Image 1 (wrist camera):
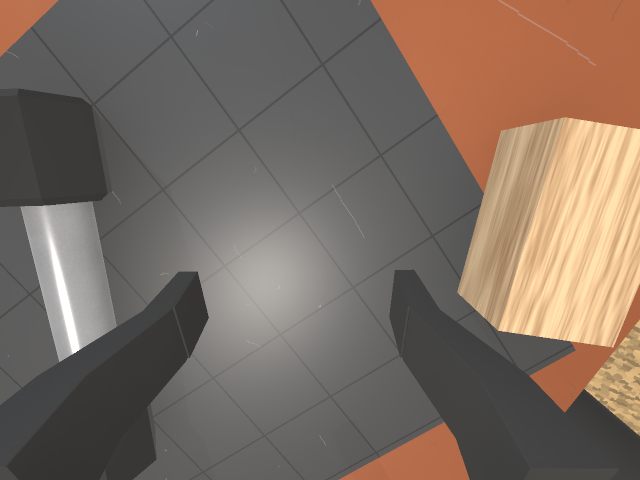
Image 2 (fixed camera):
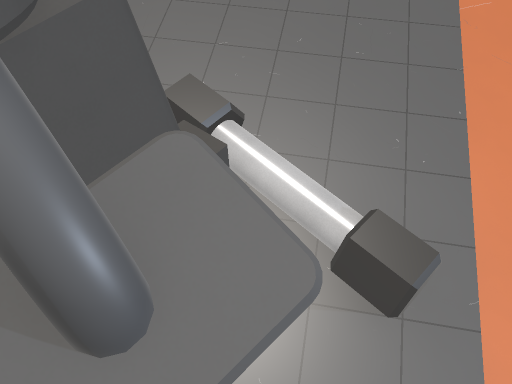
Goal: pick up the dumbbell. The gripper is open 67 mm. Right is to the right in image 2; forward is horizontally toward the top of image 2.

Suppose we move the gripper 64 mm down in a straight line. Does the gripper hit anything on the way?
Yes.
